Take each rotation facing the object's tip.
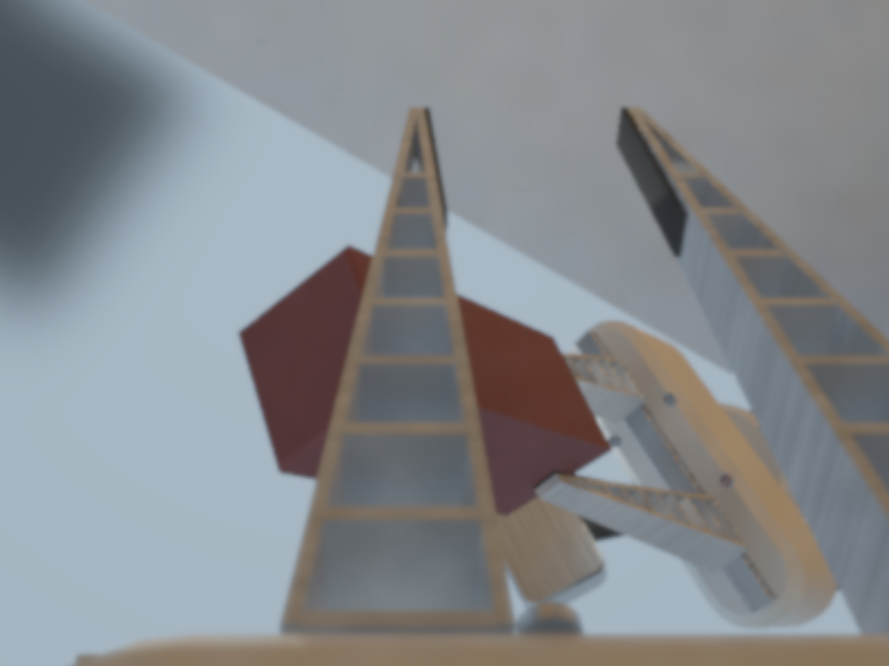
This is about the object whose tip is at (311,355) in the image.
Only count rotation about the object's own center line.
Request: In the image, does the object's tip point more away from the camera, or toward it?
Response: Toward

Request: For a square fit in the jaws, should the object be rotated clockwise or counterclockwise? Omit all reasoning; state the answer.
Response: Counterclockwise
